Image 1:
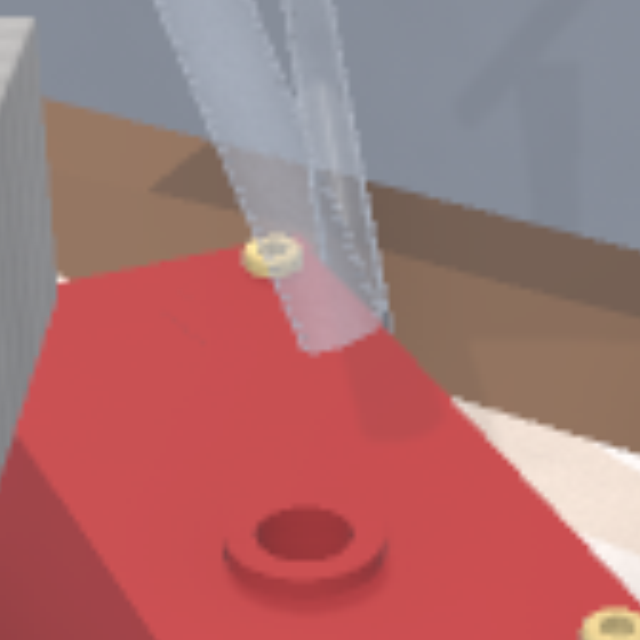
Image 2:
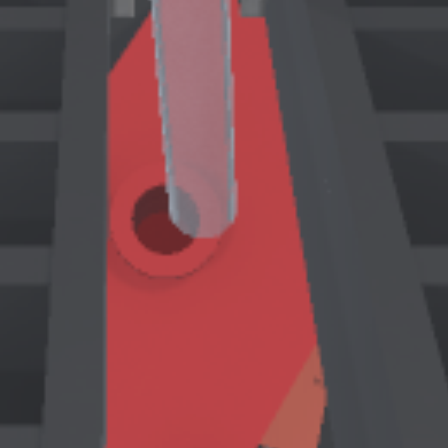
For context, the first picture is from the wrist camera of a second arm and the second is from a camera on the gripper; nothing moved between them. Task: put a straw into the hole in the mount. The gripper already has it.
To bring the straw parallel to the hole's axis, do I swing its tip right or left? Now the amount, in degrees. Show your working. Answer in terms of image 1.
Tip at (342, 331)
30 mm back along its center line: (225, 52)
If it were straight, that would be at (346, 50)
The difference has a component of 121.6 px left
At about 10.83 px/mm, that's 121.6 / 10.83 = 11.2 mm
Its top leans asin(11.2 / 30) = 22° that way, so its tip points right
Answer: Left, 22 degrees
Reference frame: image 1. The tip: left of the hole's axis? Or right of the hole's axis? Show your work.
Tip at (342, 331), hole at (304, 534)
Gap along the axis ≈ 21.4 mm
Pushed straight in, it lands at (340, 517)
Its miss has a component of 35.5 px right
Scale that way ≈ 10.14 px/mm
Offset = 35.5 / 10.14 = 3.5 mm
Answer: Right
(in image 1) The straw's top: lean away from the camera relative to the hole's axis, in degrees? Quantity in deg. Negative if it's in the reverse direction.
10
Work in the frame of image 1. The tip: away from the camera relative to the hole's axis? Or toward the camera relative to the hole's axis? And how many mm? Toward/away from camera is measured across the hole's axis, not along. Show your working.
Tip at (342, 331), hole at (304, 534)
Gap along the axis ≈ 21.4 mm
Pushed straight in, it lands at (340, 517)
Its miss has a component of 16.7 px away from the camera
Scale that way ≈ 5.61 px/mm
Offset = 16.7 / 5.61 = 3.0 mm
Answer: Away, 3.0 mm
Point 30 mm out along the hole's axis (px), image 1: (306, 269)
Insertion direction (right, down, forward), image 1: [-0.04, 0.90, 0.44]
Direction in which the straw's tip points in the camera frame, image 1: [0.35, 0.90, 0.28]
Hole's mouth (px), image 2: (165, 219)
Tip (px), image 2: (202, 208)
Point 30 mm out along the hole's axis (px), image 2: (169, 187)
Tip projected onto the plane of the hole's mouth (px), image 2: (197, 229)
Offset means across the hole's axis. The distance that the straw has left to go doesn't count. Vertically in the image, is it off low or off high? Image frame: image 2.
Low
